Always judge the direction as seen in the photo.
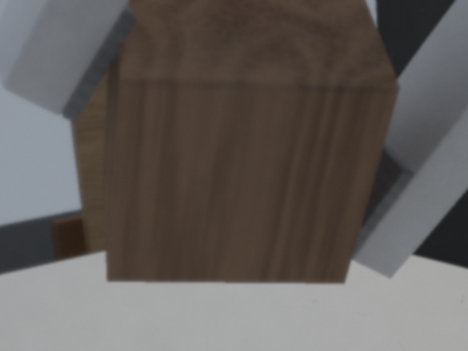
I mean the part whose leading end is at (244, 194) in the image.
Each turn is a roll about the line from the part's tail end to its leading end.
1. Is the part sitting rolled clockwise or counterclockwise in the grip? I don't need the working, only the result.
counterclockwise

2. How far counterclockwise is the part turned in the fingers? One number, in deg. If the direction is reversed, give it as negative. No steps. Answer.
30
